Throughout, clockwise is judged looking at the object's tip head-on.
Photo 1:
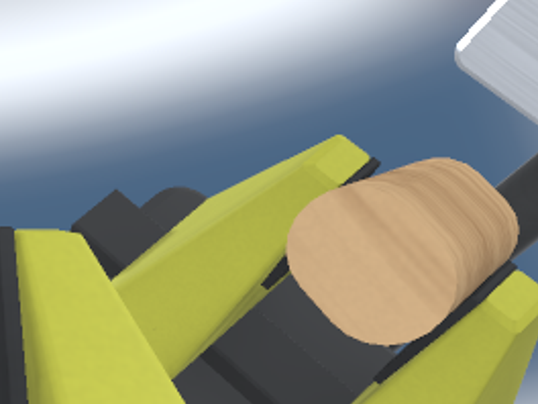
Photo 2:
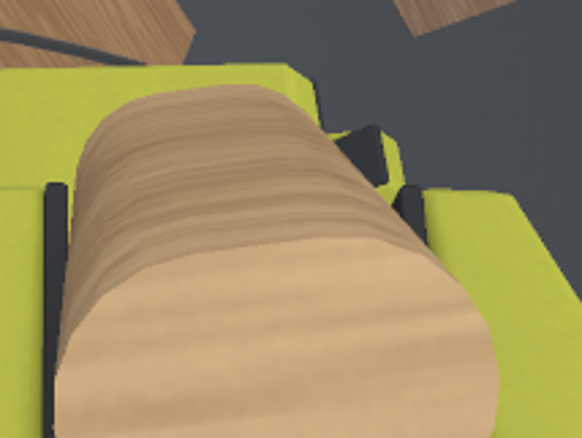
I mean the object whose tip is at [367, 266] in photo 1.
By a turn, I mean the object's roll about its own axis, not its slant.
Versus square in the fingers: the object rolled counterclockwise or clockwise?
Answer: clockwise
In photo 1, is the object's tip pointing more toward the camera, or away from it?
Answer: toward
